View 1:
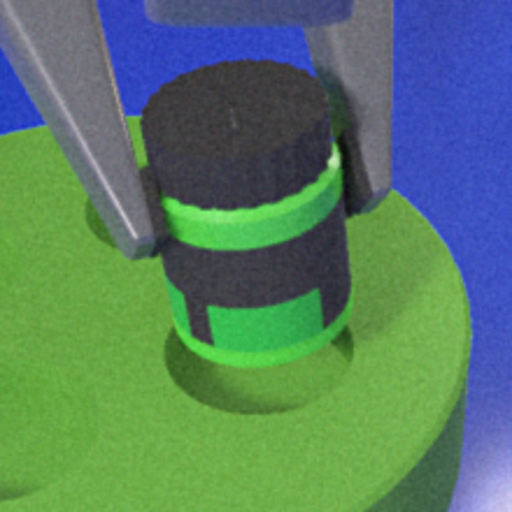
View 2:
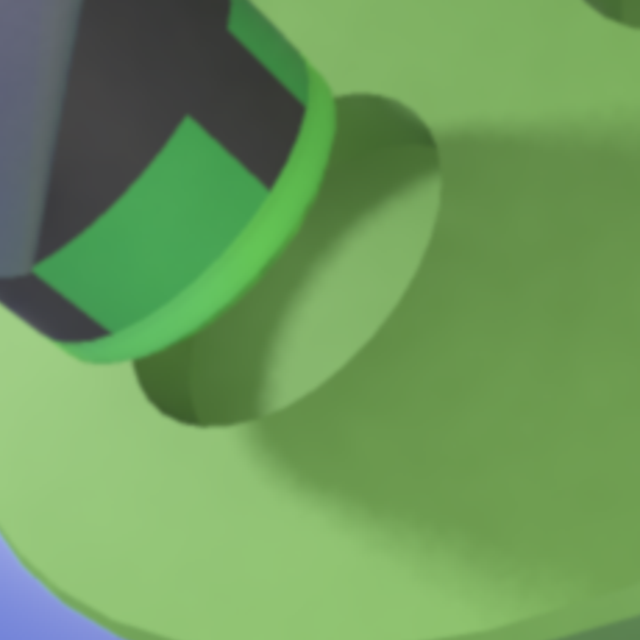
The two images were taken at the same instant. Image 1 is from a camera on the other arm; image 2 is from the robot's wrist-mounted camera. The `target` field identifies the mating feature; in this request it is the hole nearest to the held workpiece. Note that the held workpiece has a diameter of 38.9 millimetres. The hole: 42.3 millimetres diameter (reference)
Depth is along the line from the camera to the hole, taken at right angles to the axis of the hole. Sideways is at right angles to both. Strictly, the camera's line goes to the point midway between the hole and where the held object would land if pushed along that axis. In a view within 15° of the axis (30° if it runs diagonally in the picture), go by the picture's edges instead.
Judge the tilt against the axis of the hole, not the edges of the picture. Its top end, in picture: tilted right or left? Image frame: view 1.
left

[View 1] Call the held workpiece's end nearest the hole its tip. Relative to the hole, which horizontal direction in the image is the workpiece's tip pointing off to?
Right

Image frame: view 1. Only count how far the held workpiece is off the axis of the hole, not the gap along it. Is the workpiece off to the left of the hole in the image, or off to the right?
It's off to the right.

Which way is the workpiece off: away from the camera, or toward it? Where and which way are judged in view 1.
toward

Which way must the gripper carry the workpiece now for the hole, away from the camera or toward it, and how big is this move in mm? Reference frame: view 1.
Away from the camera, 1.1 mm.

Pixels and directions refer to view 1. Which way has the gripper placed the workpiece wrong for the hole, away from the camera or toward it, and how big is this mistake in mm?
Toward the camera, 1.1 mm.
